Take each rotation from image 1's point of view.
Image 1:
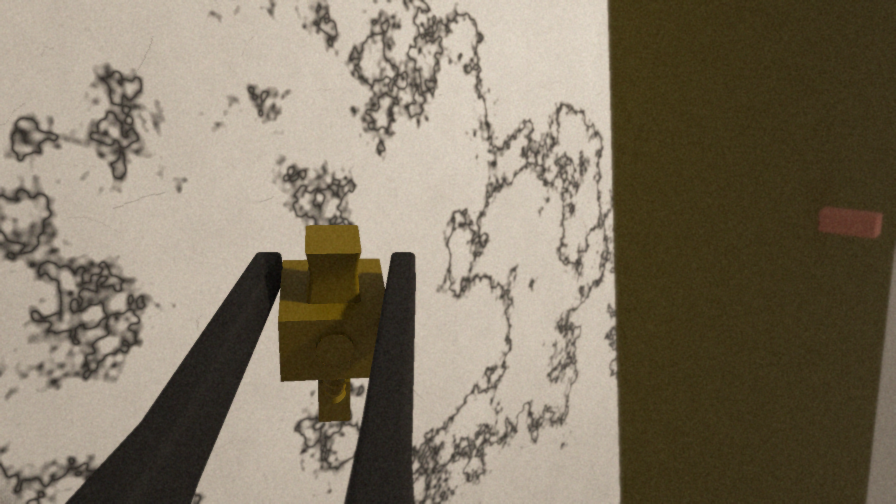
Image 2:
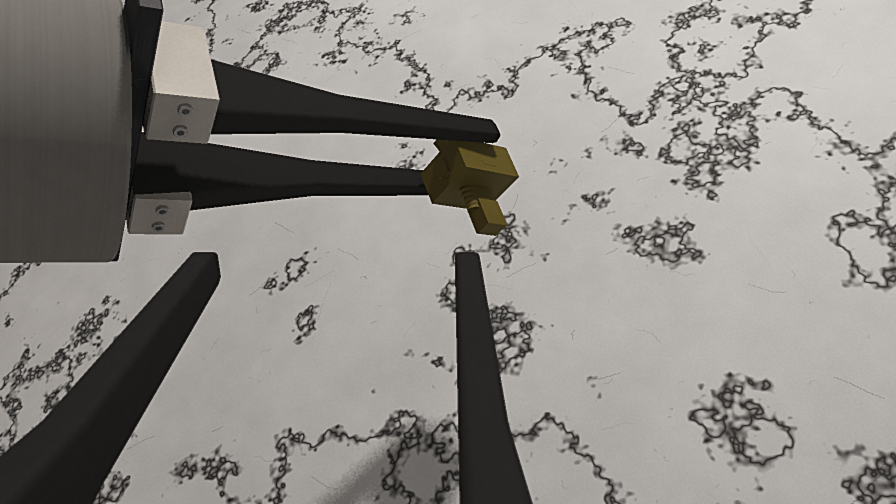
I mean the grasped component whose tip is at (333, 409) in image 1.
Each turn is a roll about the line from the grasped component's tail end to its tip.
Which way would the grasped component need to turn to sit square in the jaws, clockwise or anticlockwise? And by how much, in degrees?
clockwise, 9°
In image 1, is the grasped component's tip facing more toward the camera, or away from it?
away
